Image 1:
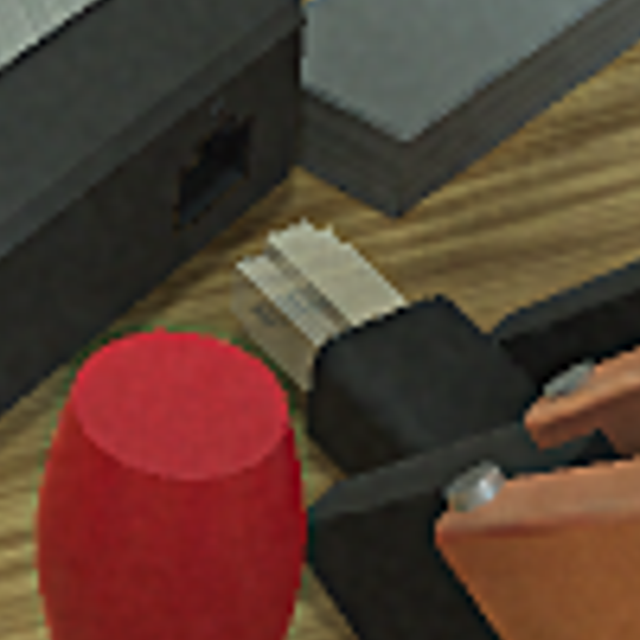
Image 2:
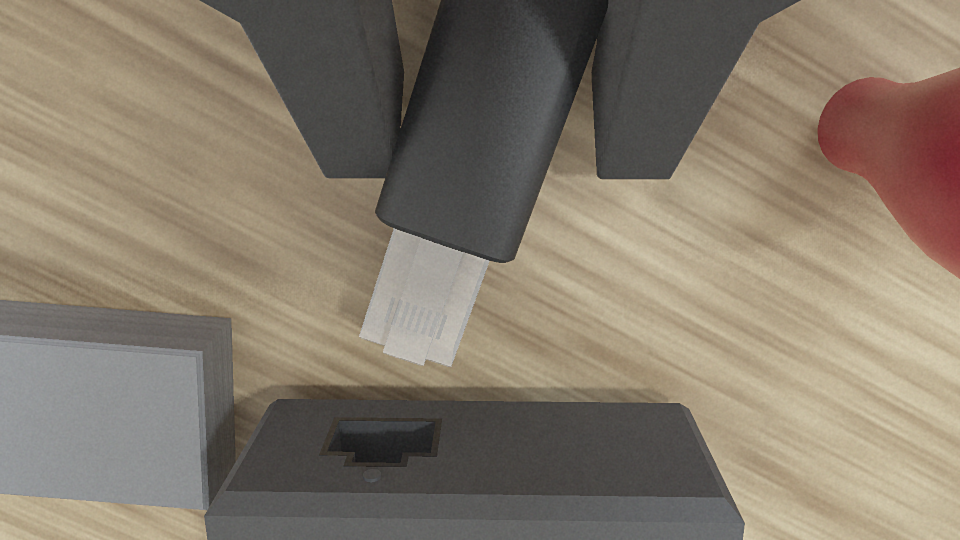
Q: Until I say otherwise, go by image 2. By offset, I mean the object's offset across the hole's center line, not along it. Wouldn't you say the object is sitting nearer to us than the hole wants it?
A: No
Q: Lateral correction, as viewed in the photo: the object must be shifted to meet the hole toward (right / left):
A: Left
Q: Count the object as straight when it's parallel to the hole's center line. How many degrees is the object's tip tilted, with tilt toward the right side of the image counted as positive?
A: -19°
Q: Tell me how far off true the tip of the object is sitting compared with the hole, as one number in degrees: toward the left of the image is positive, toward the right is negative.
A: 19°
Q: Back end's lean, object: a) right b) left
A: a
